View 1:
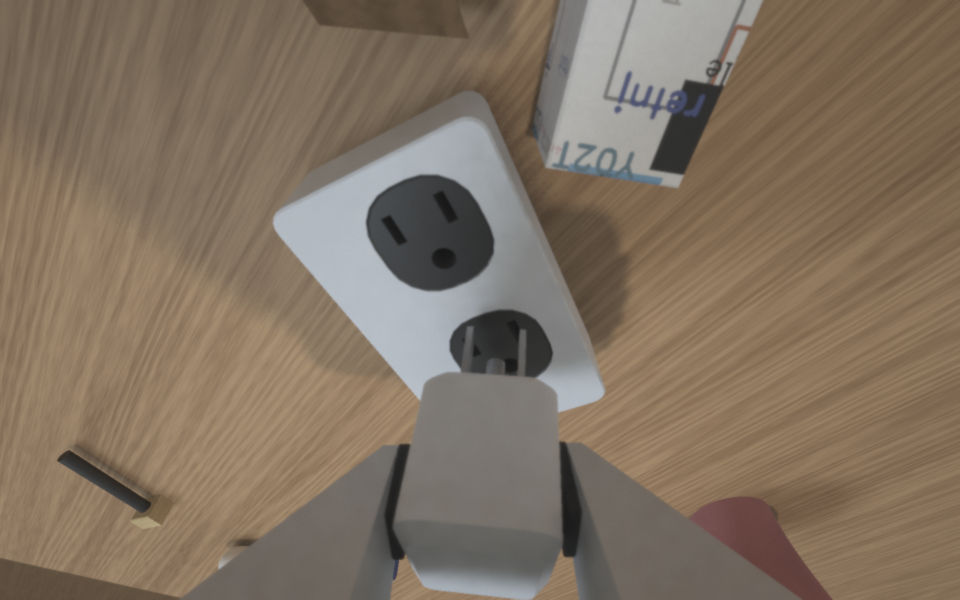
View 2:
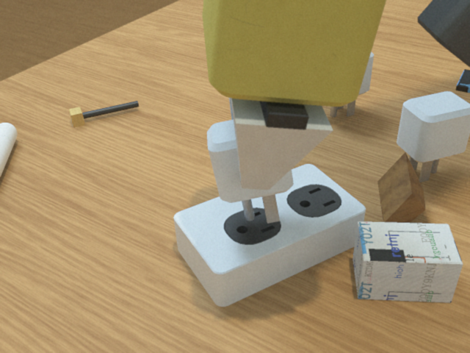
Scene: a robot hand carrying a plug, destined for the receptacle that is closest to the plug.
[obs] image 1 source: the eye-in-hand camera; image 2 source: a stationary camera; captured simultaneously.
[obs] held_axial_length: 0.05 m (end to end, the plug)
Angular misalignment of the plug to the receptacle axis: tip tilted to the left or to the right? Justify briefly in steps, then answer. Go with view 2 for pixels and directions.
Tip at (261, 216)
10 mm back along its center line: (258, 200)
If it were straight, that would be at (261, 201)
The difference has a component of 3.2 px to the left
At about 2.03 px/mm, that's 3.2 / 2.03 = 1.6 mm
Its back end leans asin(1.6 / 10) = 9° that way, so its tip points to the right
=> Right

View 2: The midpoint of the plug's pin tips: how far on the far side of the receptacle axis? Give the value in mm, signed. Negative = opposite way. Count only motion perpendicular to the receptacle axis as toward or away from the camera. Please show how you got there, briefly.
View 2: tip at (261, 216), receptacle at (252, 225)
View 1: tip at (496, 348), receptacle at (501, 351)
Let g be the gap along the axis, d the offset away from view 2's camera, and s the offset to the right in view 2
s ≈ 4.9 mm
In view 2 it looks 4.4 mm out along the axis: 0.75 g + 0.66 d - 0.01 s = 4.4
In view 1 it looks -1.2 mm across the axis (right is positive): -0.98 d + 0.17 s = -1.2
Solving: g = 4.1 mm, d = 2.1 mm
=> 2.1

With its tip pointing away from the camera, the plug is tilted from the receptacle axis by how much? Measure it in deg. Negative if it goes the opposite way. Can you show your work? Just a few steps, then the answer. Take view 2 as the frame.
If it were straight, the plug would be seen about 50° from end-on
It's seen about 55° from end-on
Its back end leans 55 - 50 = 5° further from the camera, so its tip points nearer to the camera
=> -5

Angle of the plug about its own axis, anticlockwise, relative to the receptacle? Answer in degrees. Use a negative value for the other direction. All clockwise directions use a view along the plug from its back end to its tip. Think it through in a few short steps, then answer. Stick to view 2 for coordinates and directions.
Across its tip, its midline runs from (245, 219) to (277, 213)
Matched to the receptacle, that would run from (248, 223) to (275, 209)
So it's rolled about 25° clockwise
=> -25
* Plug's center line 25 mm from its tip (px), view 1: (488, 440)
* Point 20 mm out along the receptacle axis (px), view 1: (505, 411)
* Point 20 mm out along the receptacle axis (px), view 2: (251, 194)
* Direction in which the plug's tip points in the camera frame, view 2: [0.19, 0.84, 0.50]
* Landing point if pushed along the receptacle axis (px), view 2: (261, 222)
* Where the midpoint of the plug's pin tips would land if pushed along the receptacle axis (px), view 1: (495, 337)

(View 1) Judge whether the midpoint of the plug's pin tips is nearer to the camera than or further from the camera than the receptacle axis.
Nearer
